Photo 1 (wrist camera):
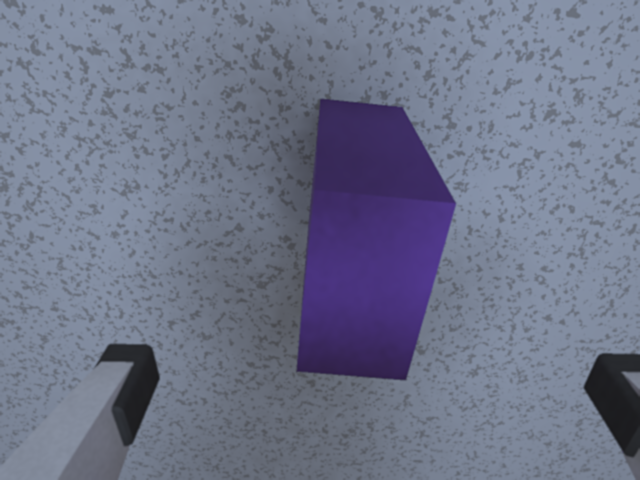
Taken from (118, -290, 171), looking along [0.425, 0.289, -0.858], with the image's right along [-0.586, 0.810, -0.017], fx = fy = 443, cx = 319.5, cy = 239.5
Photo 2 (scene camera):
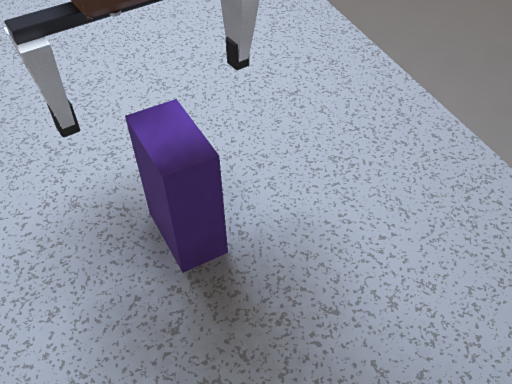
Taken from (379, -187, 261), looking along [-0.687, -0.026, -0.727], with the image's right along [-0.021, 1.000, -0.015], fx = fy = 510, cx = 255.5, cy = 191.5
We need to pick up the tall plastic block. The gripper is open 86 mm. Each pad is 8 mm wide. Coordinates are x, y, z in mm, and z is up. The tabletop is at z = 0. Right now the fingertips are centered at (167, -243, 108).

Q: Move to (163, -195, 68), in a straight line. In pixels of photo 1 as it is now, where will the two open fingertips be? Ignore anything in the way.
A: (349, 322) and (631, 327)

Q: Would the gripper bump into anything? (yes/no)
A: yes

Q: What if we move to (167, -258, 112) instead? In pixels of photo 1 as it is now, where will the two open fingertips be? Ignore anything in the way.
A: (71, 342) and (545, 351)
